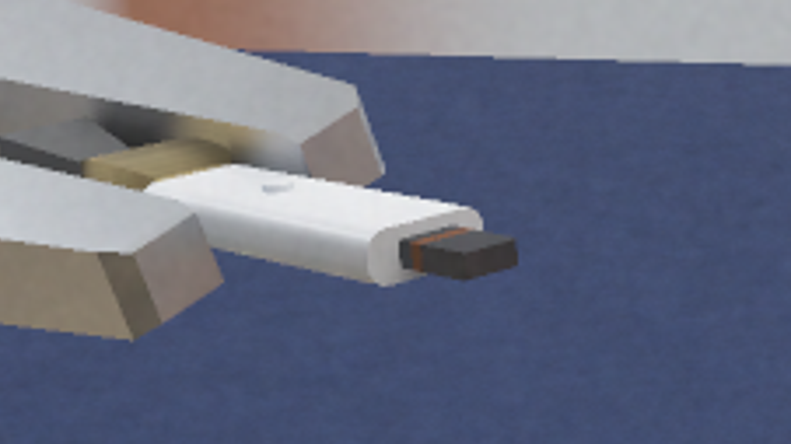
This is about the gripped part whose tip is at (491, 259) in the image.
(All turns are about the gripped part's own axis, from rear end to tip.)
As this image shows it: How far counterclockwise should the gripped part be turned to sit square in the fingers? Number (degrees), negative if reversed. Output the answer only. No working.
+18
